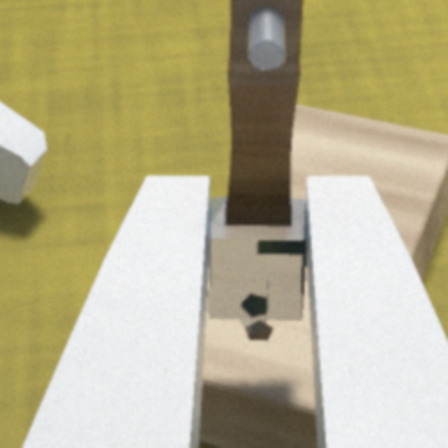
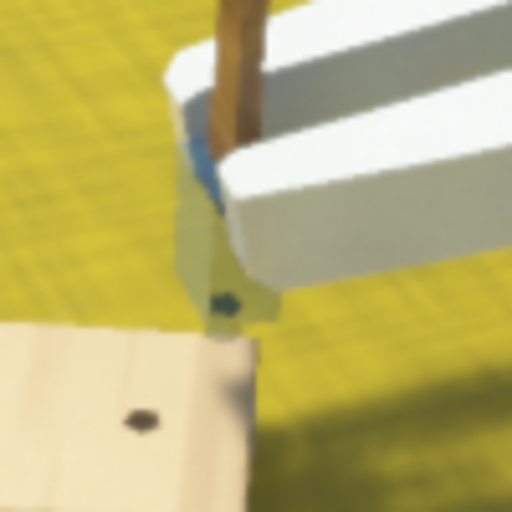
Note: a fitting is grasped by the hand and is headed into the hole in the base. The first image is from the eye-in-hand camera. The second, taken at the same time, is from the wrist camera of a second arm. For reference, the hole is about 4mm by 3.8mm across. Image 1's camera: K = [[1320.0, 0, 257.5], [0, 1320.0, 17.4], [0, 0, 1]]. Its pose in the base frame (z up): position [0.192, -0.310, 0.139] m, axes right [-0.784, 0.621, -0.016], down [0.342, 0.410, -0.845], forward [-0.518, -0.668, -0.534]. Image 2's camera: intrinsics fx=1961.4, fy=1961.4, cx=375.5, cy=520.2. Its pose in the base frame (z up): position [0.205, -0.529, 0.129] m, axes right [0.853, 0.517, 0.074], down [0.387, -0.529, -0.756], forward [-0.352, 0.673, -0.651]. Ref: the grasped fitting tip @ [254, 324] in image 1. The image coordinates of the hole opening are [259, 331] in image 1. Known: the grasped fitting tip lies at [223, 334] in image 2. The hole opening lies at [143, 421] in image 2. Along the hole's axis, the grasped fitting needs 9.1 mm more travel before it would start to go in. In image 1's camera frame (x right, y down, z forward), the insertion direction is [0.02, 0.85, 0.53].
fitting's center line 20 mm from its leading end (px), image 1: [259, 203]
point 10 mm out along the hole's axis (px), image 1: [257, 274]
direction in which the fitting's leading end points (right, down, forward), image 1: [-0.03, 0.82, 0.57]
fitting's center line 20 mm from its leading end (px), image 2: [234, 142]
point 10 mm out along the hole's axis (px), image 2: [142, 336]
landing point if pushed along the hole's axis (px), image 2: [221, 410]
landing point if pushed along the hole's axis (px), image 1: [256, 375]

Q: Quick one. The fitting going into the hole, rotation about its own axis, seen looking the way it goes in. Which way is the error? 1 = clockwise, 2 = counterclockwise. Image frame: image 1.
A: 2

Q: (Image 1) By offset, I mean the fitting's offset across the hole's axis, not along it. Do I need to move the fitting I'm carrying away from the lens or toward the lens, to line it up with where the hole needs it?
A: I need to move it away from the lens.

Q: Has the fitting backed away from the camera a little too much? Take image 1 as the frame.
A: No

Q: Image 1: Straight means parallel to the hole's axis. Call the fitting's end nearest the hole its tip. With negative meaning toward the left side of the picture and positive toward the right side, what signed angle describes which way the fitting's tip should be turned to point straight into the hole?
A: +2°

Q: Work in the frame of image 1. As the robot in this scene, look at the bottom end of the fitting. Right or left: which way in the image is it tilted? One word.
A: left

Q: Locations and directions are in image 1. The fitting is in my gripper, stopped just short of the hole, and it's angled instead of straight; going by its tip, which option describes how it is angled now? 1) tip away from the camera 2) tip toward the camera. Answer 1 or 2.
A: 1

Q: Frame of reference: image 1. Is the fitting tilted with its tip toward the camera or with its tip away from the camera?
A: It's tilted 2° with its tip away from the camera.
